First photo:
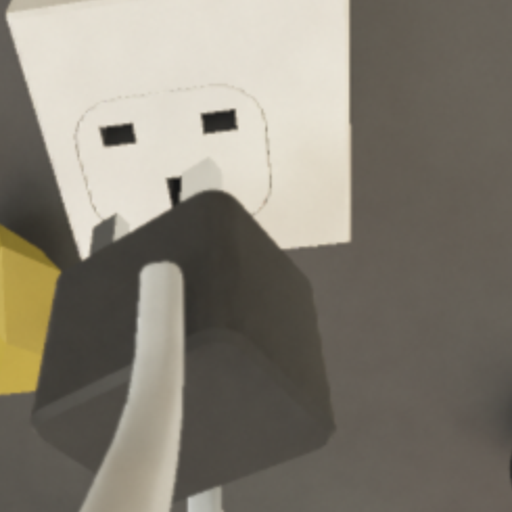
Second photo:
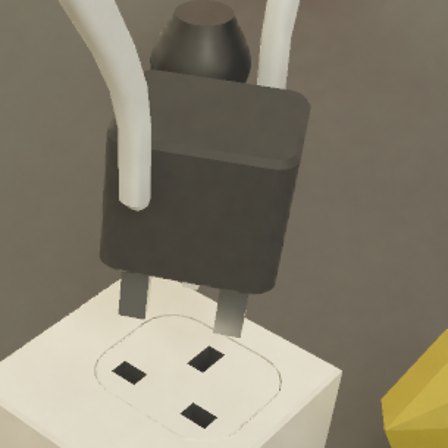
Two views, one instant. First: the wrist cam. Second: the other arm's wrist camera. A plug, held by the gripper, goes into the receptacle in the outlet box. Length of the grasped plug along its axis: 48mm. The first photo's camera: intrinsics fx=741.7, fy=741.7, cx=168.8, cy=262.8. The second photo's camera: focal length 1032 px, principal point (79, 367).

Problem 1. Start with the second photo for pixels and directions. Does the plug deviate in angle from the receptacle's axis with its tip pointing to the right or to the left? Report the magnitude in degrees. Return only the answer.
Left, 2 degrees
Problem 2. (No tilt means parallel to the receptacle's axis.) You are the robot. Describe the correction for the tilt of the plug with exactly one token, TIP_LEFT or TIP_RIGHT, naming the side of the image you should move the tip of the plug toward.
TIP_RIGHT
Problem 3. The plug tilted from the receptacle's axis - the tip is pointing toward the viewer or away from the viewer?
Toward
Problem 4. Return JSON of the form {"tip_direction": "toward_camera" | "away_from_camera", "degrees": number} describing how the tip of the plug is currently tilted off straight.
{"tip_direction": "toward_camera", "degrees": 2}
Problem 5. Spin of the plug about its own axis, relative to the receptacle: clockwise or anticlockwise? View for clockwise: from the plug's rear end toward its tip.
Anticlockwise
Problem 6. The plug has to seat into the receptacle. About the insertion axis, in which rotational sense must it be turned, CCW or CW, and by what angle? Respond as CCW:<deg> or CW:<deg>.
CW:28
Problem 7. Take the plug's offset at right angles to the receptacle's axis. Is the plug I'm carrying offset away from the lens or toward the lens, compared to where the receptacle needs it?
It's offset away from the lens.
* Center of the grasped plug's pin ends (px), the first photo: (184, 228)
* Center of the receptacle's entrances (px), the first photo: (175, 165)
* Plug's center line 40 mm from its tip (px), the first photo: (183, 391)
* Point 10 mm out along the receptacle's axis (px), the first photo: (174, 191)
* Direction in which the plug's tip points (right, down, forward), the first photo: [0.02, -0.68, 0.73]
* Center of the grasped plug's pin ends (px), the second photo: (187, 298)
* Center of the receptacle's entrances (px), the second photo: (187, 374)
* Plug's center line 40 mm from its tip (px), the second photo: (207, 148)
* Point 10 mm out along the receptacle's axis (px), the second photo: (190, 344)
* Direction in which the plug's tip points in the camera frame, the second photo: [-0.04, 0.75, 0.67]
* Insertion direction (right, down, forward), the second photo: [0.00, 0.73, 0.68]
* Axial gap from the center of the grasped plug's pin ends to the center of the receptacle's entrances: 23.2 mm
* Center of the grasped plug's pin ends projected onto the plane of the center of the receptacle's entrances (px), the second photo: (180, 369)
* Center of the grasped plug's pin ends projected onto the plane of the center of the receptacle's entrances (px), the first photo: (184, 164)
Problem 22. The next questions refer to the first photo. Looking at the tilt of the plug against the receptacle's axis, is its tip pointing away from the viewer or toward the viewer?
Toward
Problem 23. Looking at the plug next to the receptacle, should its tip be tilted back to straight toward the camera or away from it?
Its tip should be tilted back away from the camera.
